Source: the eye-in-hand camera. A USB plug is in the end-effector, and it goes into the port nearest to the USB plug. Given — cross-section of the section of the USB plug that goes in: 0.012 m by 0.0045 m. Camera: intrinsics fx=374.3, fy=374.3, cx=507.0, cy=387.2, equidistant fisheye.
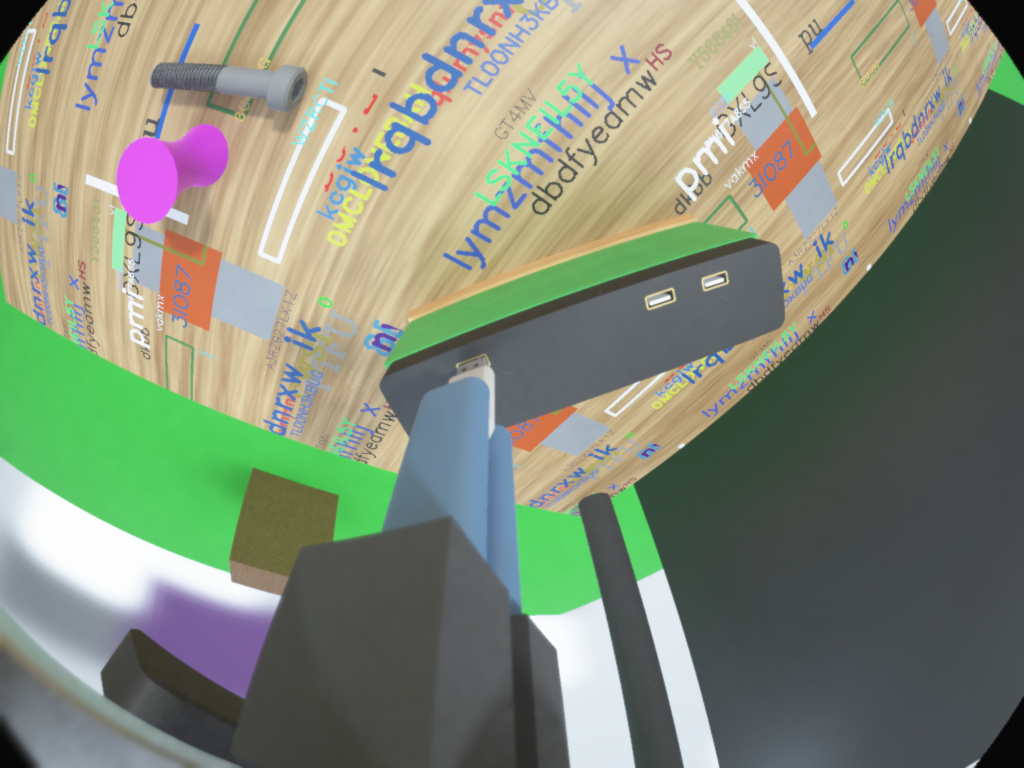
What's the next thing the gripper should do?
It's lined up and straight, so push it straight in.
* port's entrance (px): [473, 365]
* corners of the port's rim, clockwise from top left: [457, 365], [484, 355], [489, 364], [462, 374]
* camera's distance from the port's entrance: 15.5 cm
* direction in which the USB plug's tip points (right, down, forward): [-0.03, -0.47, 0.88]
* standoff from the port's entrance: 1.1 mm
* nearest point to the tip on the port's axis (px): [473, 366]
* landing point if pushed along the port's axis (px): [473, 365]
